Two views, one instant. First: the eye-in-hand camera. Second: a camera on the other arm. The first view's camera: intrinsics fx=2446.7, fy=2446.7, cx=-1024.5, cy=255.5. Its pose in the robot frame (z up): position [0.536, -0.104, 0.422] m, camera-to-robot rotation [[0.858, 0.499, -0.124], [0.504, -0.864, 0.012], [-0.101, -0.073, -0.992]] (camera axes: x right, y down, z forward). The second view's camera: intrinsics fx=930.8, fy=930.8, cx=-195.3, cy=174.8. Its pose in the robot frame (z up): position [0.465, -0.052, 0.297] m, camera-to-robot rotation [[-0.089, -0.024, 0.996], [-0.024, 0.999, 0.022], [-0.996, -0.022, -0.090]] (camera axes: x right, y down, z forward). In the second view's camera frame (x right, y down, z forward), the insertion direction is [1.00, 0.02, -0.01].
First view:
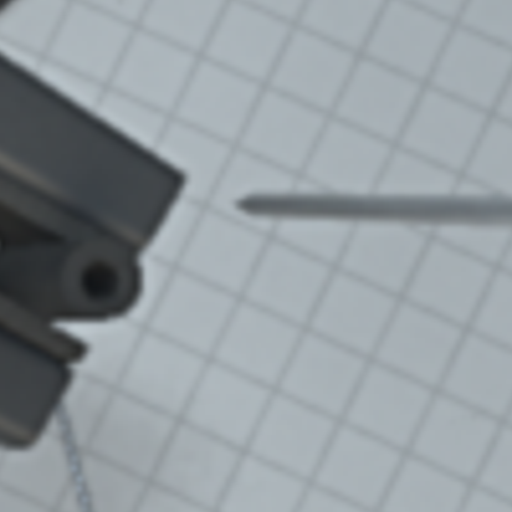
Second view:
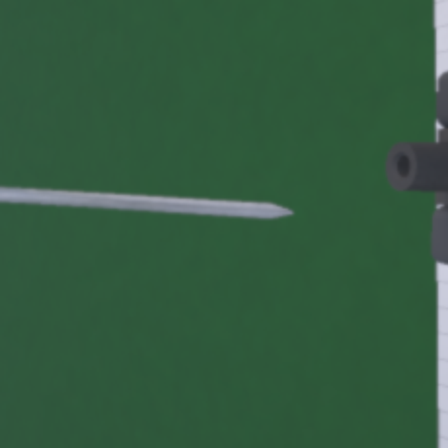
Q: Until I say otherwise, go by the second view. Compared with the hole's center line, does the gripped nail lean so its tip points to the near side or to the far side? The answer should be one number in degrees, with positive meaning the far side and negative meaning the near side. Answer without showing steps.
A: -3

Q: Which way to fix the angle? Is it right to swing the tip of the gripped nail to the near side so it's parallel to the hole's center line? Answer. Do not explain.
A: No

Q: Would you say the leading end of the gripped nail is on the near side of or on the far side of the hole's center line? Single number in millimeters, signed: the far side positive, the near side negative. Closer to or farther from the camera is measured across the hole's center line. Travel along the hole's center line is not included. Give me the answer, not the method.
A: 0.6

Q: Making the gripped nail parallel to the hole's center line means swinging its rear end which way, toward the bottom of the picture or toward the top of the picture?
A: Down
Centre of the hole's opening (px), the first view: (103, 280)
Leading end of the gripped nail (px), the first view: (235, 204)
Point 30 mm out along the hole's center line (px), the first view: (278, 274)
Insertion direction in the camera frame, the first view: [0.01, 0.02, 1.00]
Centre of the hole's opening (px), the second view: (400, 166)
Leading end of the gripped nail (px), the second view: (292, 212)
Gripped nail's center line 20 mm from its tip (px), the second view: (157, 204)
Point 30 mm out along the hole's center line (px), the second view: (199, 162)
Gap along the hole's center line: 15.6 mm
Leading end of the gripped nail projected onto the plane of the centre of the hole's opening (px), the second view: (397, 214)
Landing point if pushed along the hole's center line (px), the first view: (147, 212)

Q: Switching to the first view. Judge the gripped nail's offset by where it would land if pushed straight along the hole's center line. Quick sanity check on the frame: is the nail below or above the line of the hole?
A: Above

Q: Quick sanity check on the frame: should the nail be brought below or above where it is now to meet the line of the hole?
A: Below

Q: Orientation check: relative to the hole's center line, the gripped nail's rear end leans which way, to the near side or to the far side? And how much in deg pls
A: Far side, 1°
